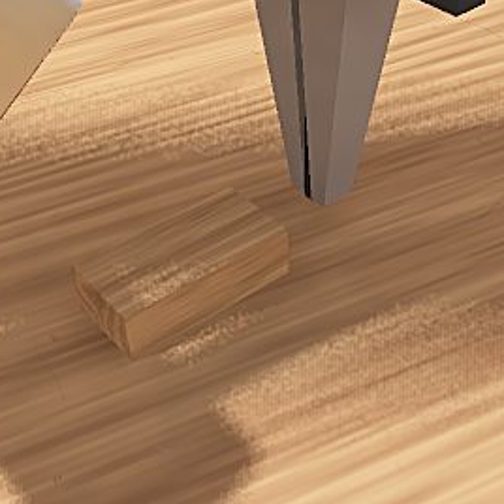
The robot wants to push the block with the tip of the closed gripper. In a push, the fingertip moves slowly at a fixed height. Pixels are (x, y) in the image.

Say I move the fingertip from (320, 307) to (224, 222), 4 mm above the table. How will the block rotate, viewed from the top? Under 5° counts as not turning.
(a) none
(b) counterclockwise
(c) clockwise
b
